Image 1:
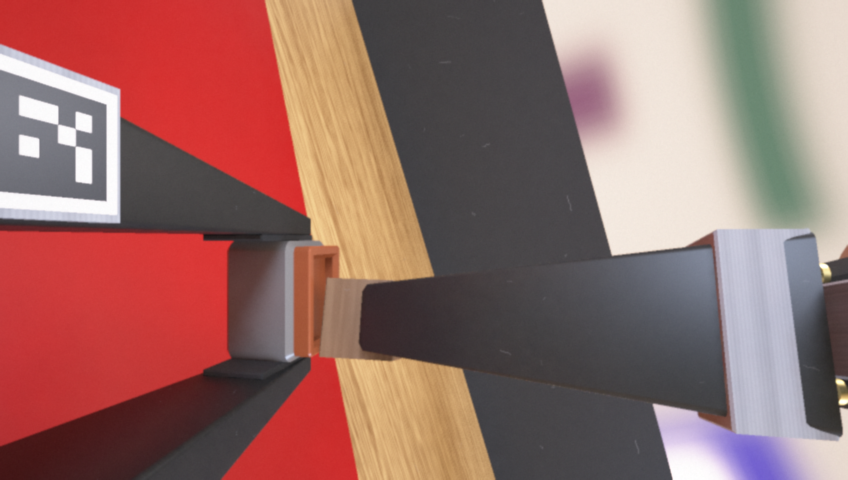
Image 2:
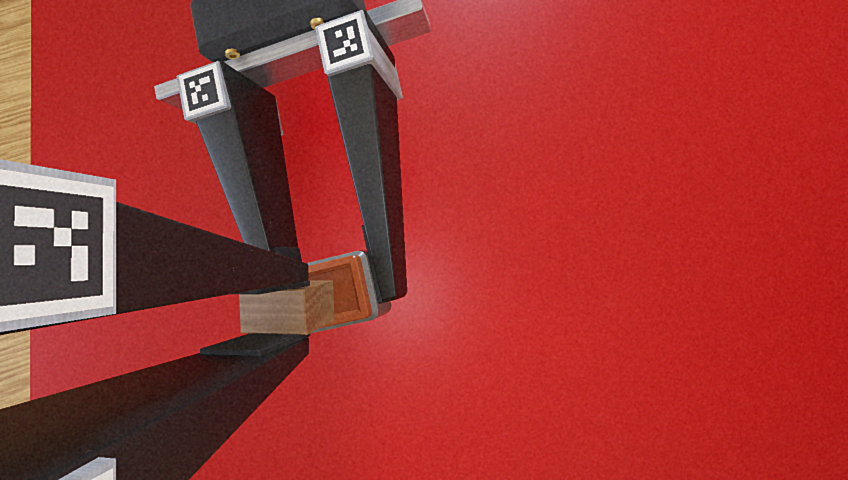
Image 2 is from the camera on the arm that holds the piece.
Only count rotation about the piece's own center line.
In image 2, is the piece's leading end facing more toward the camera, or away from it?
away
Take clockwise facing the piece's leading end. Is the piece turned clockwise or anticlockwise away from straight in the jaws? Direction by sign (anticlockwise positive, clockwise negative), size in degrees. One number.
0
